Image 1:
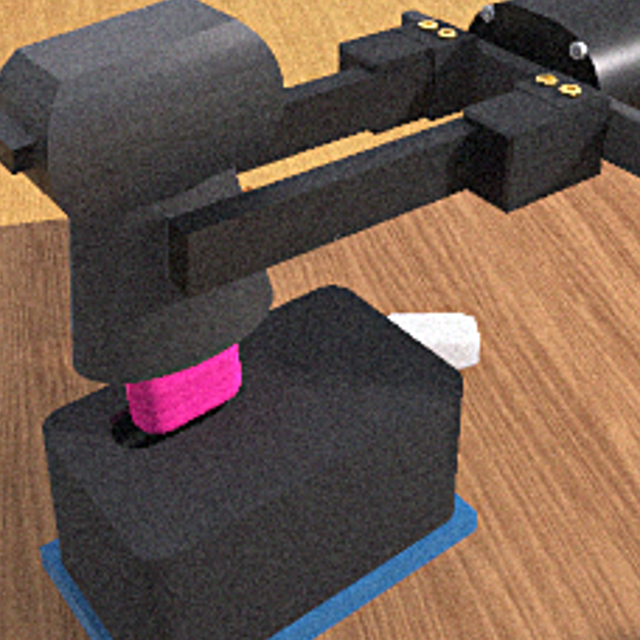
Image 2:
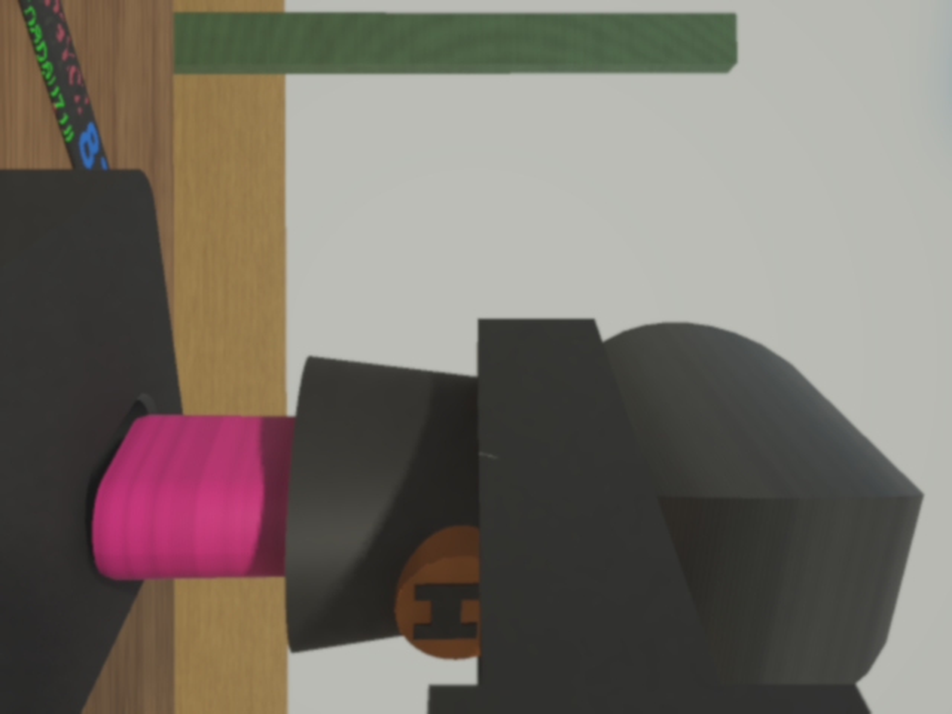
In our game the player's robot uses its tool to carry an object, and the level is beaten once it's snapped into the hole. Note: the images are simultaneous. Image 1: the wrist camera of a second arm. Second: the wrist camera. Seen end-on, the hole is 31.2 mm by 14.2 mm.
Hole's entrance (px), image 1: (168, 411)
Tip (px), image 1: (188, 400)
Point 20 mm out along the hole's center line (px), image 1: (163, 349)
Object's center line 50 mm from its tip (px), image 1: (161, 237)
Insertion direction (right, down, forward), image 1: [0.02, 0.90, 0.44]
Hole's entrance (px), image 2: (127, 475)
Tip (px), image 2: (123, 491)
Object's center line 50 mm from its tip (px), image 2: (482, 489)
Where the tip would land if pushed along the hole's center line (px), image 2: (114, 491)
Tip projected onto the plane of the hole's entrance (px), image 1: (188, 404)
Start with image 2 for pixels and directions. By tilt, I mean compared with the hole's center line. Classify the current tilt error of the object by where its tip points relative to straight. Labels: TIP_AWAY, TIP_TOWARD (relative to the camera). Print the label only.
TIP_TOWARD
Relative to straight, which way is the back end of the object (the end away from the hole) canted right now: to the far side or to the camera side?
Far side
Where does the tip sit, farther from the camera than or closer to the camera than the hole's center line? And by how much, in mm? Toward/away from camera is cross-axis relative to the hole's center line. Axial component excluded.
Closer, 5.2 mm
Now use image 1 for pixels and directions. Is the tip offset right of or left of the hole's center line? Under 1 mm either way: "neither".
Right
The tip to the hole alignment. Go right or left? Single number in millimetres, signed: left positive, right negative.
5.3
